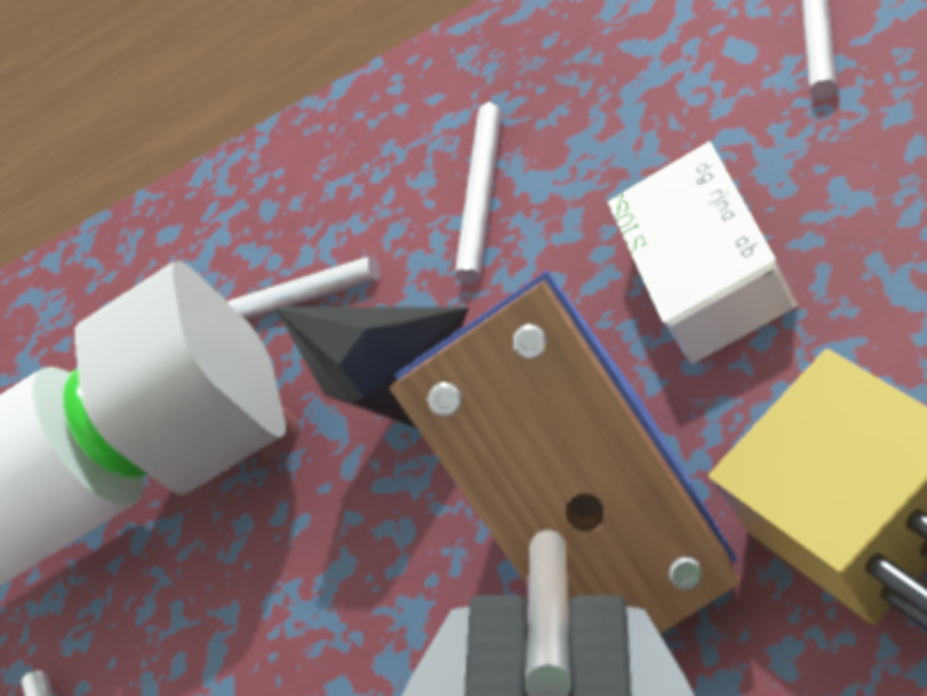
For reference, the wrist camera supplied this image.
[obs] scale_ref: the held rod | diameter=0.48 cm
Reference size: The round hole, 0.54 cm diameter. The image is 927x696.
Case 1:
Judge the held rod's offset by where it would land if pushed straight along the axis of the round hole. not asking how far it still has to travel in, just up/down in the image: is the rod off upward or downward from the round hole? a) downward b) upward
a
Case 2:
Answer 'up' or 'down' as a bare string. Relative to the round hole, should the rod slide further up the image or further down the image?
up
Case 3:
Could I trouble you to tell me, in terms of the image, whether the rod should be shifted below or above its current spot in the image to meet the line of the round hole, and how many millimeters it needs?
Above, 3 mm
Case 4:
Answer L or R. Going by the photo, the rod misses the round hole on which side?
L
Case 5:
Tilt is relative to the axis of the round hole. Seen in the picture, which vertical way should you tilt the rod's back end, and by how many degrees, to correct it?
Up, 7°
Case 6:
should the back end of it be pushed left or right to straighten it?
left
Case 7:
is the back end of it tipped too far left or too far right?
right
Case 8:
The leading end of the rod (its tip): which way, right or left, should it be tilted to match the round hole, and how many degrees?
Right, 2°
